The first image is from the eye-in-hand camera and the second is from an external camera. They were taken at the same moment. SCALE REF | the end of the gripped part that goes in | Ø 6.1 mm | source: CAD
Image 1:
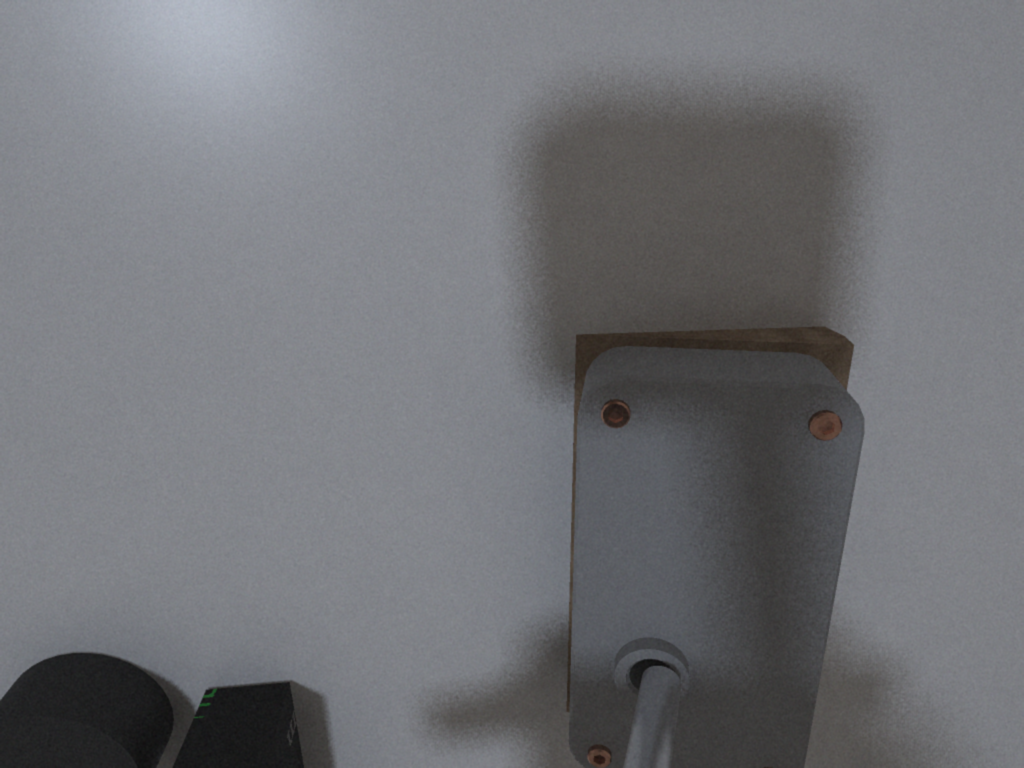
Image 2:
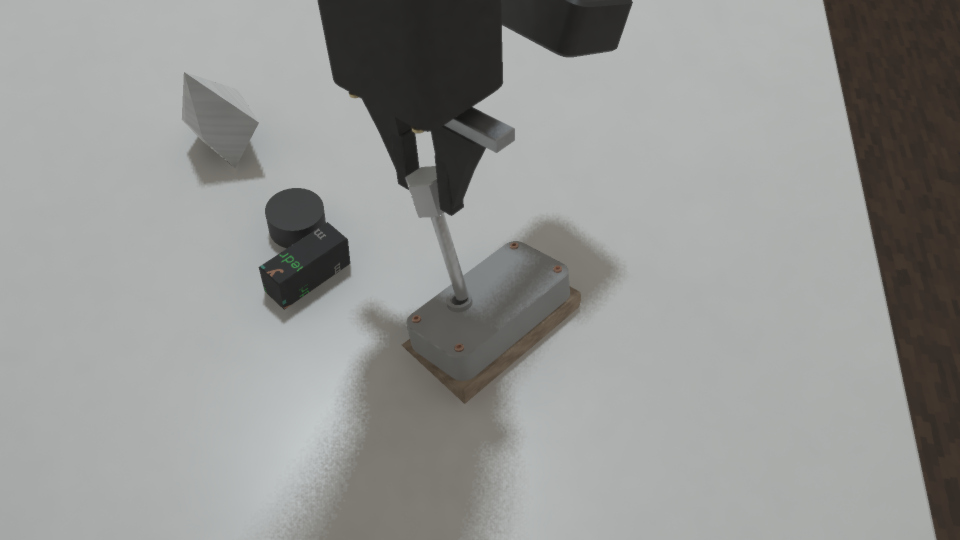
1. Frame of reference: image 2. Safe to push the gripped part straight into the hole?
Not yet. Swing the gripped part's back end 5 degrees right and 7 degrees closer to the camera, pivoting on its leading end. Move the gripped part 1.8 mm left. Then push it straight in.
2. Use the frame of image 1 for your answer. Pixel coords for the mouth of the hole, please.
[651, 679]
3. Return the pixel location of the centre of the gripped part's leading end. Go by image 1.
[661, 681]
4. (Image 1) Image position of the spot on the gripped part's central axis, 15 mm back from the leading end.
[648, 760]
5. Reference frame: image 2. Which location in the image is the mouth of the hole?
[458, 298]
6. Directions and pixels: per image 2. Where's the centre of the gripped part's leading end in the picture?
[462, 296]
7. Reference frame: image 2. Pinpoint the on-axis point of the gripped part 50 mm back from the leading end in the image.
[433, 203]
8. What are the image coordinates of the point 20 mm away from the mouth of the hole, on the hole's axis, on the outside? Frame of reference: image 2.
[452, 265]
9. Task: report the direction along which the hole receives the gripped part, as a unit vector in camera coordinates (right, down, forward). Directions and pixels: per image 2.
[0.12, 0.74, 0.66]
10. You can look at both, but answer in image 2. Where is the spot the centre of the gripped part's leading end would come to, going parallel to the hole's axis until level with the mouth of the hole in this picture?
[462, 298]
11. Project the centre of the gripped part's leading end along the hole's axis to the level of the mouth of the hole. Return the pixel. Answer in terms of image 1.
[661, 674]
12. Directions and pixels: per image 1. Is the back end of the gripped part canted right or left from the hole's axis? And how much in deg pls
Left, 9 degrees
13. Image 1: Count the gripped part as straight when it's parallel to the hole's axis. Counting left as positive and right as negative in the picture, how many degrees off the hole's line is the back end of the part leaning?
9°
